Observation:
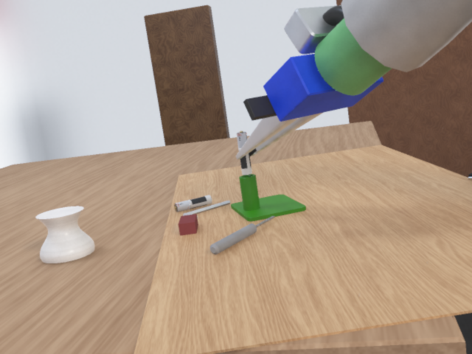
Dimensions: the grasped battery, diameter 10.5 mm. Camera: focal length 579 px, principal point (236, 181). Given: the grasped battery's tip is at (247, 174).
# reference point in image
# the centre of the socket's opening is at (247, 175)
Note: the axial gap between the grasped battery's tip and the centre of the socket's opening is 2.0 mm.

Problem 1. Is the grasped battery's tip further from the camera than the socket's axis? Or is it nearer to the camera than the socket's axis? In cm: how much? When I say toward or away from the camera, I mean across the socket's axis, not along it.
Unclear from this view: probably between 1.40 cm nearer and 1.00 cm further. I'd look again from closer, or from another side.
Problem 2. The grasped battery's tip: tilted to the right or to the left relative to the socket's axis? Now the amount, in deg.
0°
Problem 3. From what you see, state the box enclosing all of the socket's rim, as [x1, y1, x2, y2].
[242, 174, 252, 177]
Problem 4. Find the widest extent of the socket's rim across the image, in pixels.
10 px
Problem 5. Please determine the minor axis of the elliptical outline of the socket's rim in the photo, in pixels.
2 px
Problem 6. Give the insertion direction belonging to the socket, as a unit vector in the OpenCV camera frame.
[0.14, 0.97, 0.18]
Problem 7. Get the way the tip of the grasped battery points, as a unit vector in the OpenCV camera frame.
[0.14, 0.97, 0.18]
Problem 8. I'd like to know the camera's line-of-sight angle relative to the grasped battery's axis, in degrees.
80°
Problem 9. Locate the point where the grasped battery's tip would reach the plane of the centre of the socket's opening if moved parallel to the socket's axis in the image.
(247, 175)
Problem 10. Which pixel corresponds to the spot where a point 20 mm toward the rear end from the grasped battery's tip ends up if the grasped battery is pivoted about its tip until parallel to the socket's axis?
(244, 155)
